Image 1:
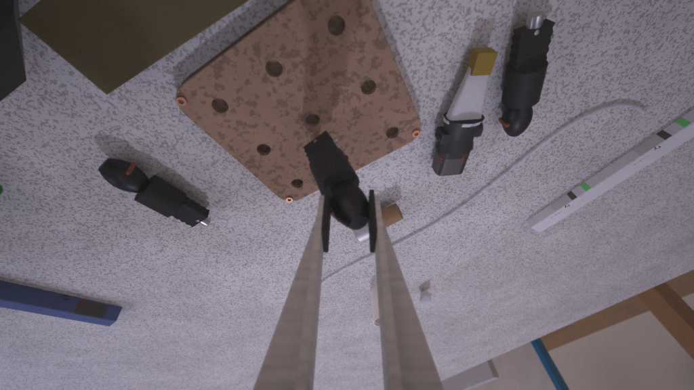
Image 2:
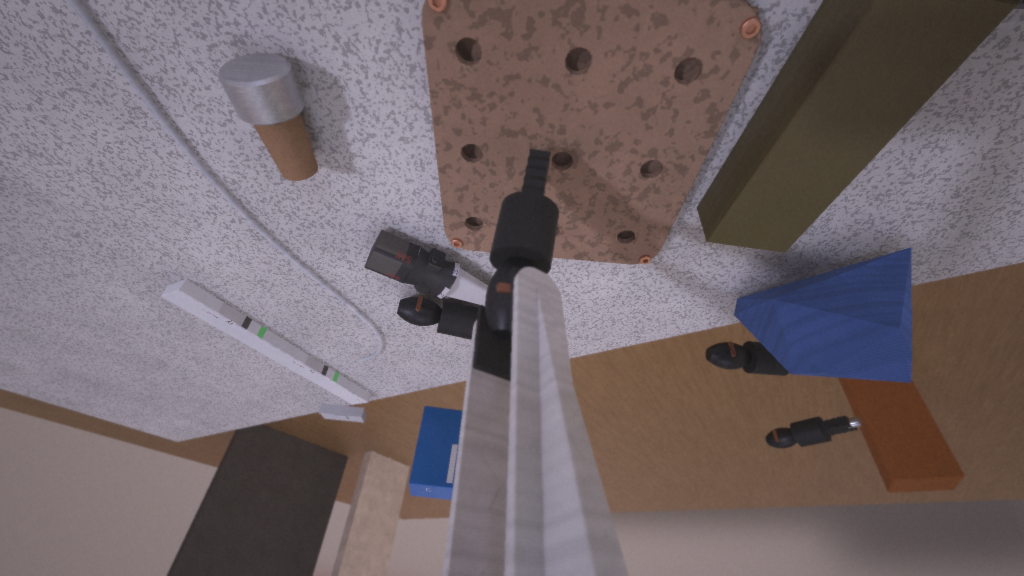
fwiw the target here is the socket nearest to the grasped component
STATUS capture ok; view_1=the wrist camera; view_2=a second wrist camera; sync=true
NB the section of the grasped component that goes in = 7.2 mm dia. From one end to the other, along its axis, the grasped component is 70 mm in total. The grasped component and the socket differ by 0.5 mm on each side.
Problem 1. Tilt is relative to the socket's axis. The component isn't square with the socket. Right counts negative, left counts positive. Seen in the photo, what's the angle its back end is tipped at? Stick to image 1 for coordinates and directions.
-13°

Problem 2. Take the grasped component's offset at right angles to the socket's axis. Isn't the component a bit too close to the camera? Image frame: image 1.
No
